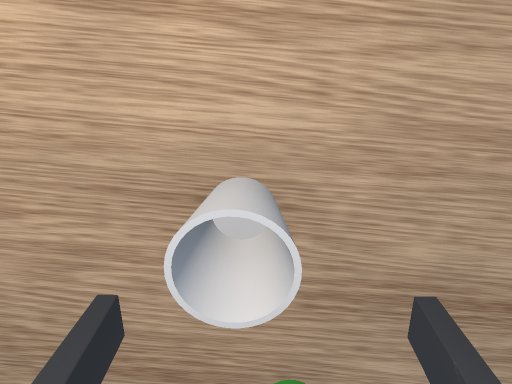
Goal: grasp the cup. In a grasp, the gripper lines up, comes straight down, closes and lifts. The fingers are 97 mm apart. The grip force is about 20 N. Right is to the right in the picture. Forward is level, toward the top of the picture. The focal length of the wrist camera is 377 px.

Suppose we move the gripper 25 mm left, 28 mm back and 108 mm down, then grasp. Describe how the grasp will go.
It's held firmly, and lifts cleanly.

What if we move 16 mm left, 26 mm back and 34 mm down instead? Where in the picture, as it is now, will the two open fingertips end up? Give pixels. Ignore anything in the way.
(120, 312) and (338, 313)

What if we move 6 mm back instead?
(123, 331) and (407, 333)

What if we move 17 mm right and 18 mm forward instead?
(165, 271) and (471, 272)

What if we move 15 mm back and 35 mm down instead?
(154, 292) and (376, 293)
